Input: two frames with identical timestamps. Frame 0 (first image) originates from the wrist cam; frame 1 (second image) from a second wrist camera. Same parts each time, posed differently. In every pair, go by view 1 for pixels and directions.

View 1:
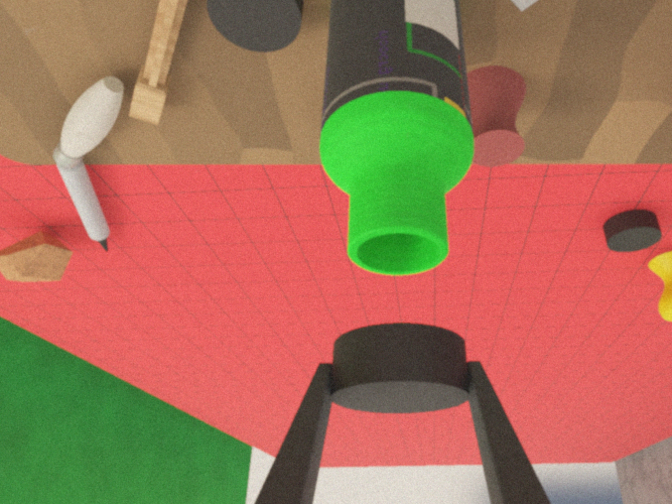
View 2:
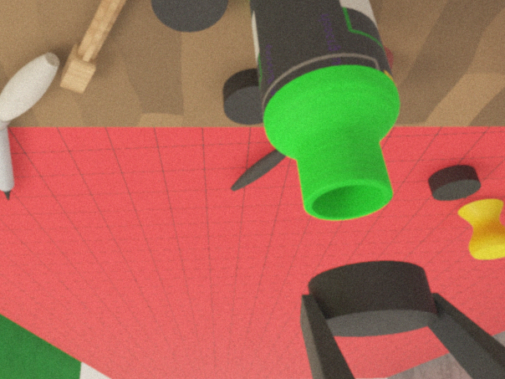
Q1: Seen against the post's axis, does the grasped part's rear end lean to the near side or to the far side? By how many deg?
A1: 0.0°
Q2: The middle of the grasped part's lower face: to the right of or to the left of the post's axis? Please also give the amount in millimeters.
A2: 0.0 mm

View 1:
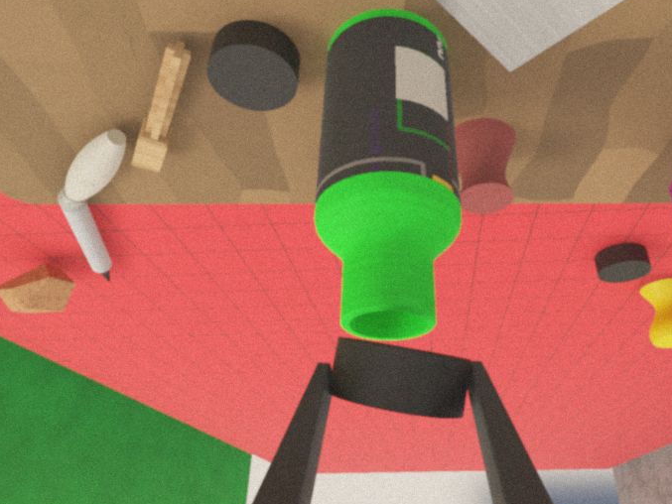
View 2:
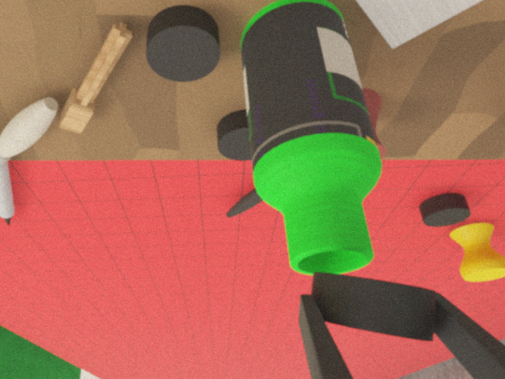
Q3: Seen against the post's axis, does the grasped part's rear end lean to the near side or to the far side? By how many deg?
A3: 19.1° to the far side
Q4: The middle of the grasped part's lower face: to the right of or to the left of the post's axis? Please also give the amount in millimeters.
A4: 4.2 mm right

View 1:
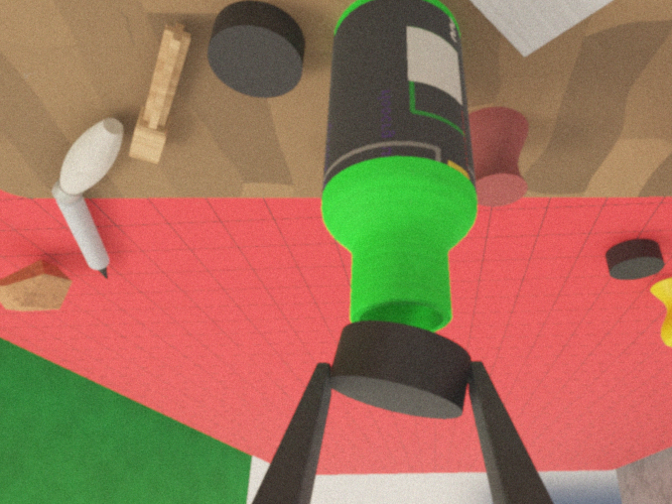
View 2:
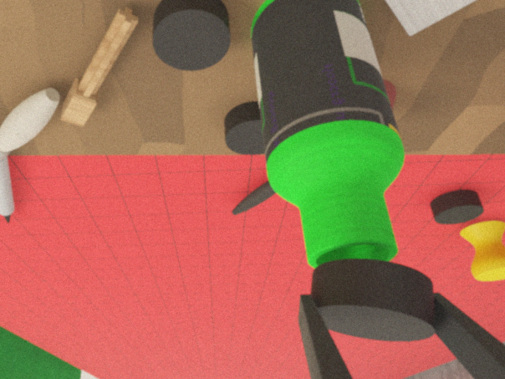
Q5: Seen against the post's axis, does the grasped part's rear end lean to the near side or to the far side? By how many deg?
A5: 0.9° to the far side
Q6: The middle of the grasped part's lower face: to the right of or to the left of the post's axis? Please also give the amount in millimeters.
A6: 1.1 mm right

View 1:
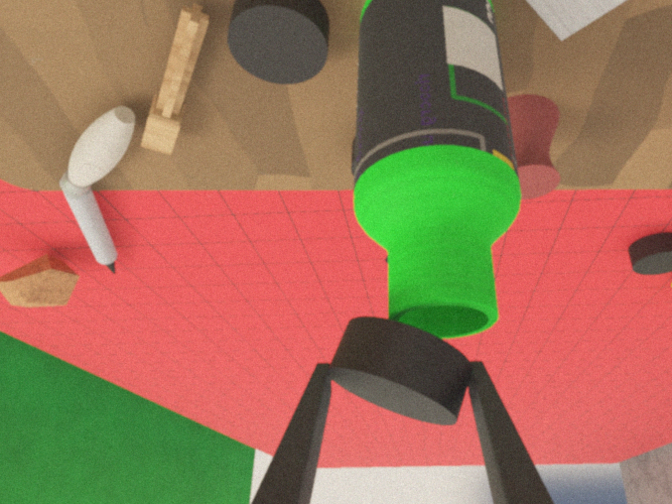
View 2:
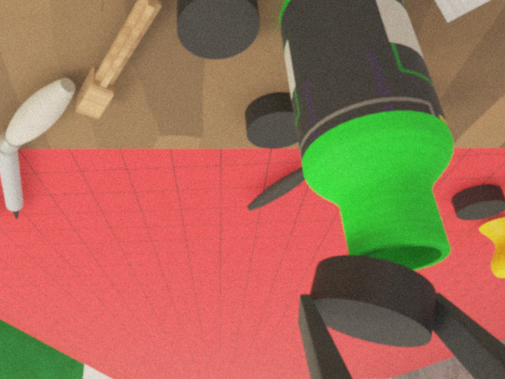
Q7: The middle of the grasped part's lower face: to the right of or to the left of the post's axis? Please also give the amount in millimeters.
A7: 8.8 mm left
